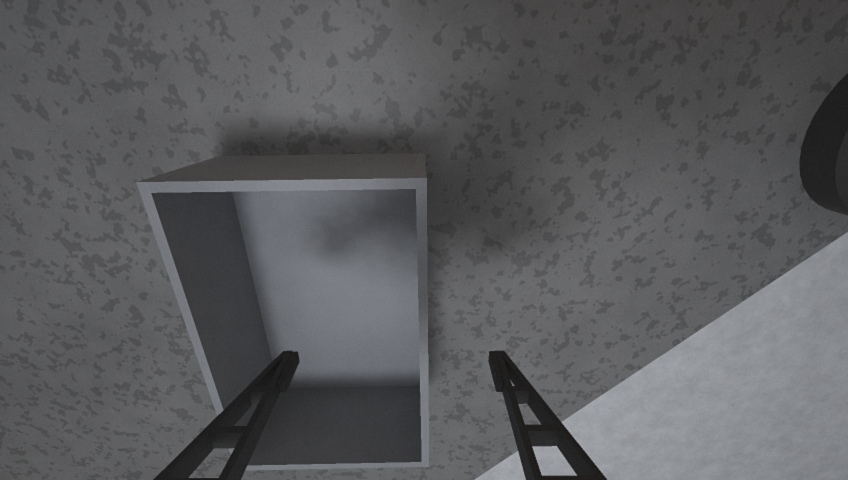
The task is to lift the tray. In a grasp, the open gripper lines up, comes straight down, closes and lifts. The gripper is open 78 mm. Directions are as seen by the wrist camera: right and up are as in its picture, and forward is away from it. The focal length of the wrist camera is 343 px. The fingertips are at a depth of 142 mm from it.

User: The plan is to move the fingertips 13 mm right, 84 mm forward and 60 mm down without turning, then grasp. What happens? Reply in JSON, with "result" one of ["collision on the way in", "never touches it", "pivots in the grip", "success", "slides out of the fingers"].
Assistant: {"result": "collision on the way in"}

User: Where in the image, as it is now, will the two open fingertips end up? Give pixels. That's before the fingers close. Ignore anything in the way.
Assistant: (365, 404) and (484, 404)

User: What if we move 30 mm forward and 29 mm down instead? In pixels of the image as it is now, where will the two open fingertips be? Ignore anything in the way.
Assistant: (321, 394) and (477, 394)

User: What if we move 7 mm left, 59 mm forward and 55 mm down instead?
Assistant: (323, 416) and (457, 415)
